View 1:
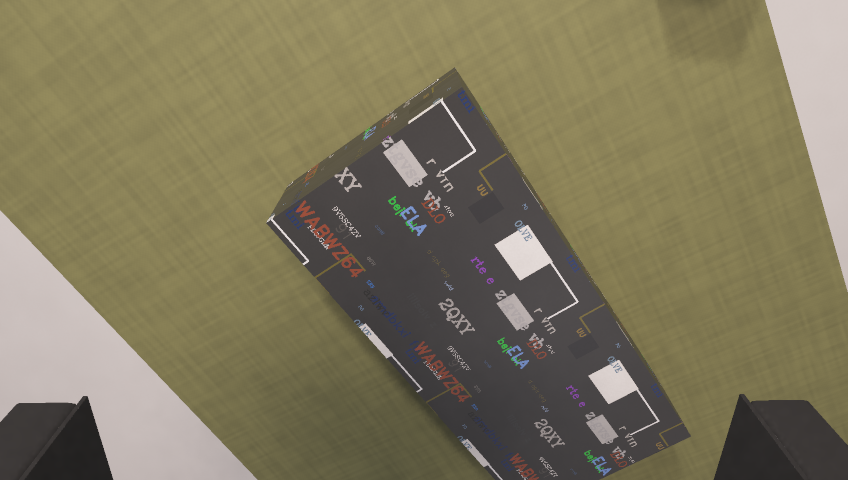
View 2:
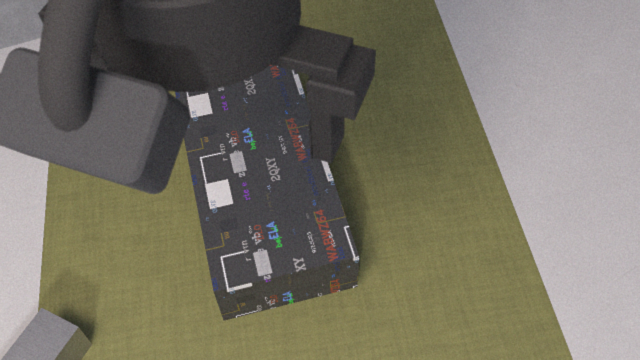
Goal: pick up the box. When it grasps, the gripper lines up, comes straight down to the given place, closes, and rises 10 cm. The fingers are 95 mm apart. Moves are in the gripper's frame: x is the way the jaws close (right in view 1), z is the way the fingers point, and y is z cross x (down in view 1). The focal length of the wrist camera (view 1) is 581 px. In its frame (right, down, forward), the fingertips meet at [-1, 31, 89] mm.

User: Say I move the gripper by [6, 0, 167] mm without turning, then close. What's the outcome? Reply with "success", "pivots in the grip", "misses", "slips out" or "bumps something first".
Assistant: slips out

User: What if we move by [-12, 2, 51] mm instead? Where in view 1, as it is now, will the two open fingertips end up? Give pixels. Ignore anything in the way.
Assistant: [158, 284] and [566, 284]

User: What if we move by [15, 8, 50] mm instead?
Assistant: [278, 307] and [679, 307]
